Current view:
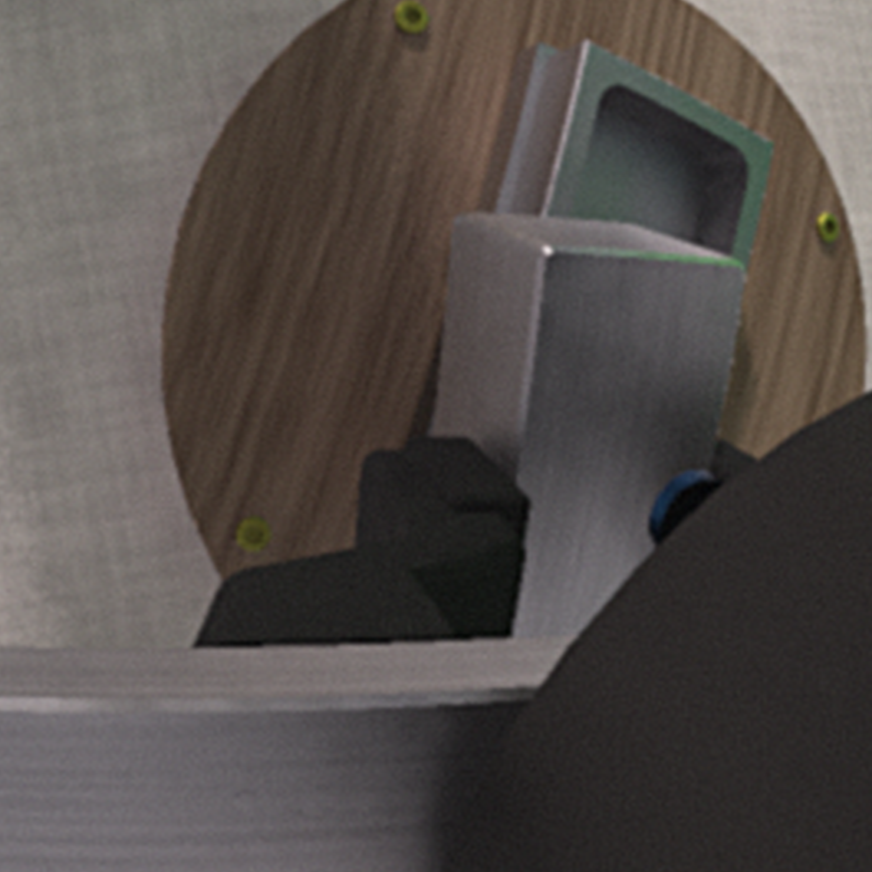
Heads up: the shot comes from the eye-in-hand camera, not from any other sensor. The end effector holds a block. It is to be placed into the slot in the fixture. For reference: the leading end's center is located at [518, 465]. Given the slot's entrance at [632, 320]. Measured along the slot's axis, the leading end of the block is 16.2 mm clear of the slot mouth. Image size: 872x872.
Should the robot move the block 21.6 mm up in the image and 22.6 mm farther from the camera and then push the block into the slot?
Not yet. Swing the block's rear end 12° up in the image and 2° closer to the camera, pivoting on its leading end. Turn it 18° clockwise, as seen from its rear end. Then make that move, and slide it straight in.
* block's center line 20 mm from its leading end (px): [594, 540]
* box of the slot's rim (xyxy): [479, 75, 753, 558]
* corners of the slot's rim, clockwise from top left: [604, 75], [753, 155], [638, 558], [479, 508]
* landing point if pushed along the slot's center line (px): [468, 444]
